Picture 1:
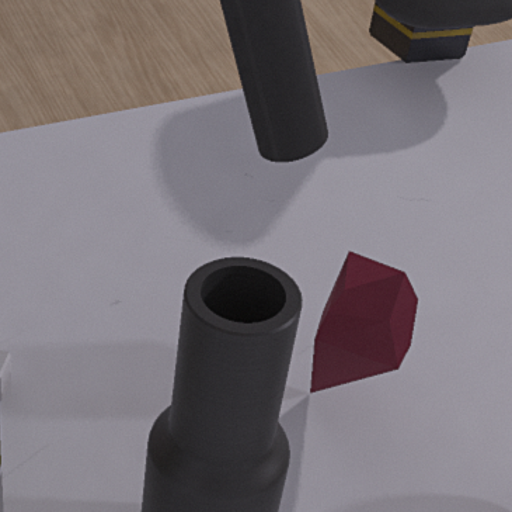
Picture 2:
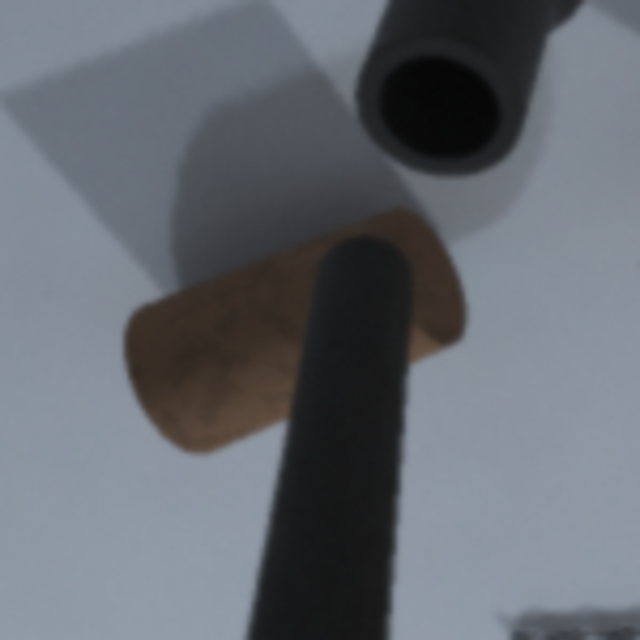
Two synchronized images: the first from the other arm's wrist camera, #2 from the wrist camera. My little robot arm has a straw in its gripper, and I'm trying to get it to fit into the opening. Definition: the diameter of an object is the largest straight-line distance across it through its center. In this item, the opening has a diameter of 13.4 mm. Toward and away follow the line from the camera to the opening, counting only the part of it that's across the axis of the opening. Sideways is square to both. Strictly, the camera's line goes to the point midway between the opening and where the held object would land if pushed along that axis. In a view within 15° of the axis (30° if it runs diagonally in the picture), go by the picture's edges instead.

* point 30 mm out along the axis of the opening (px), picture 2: [388, 265]
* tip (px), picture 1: [293, 140]
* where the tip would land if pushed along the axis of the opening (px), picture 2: [417, 126]
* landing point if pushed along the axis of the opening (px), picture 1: [264, 300]
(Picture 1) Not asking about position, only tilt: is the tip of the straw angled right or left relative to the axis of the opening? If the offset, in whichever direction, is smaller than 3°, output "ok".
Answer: right
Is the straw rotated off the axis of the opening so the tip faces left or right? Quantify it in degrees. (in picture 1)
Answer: right, 19°
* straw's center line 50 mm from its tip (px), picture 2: [339, 479]
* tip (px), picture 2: [365, 281]
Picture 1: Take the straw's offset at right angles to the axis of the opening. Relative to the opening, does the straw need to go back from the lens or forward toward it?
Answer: Back from the lens, 1 mm.
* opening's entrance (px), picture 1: [243, 293]
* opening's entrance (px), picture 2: [439, 108]
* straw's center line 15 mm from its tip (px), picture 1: [270, 44]
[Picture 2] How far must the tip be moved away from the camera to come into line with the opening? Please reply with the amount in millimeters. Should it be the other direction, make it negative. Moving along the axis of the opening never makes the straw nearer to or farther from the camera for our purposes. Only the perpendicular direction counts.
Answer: -3
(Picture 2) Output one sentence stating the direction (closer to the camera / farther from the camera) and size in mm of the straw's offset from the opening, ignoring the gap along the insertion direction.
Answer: The straw is 3 mm farther from the camera.
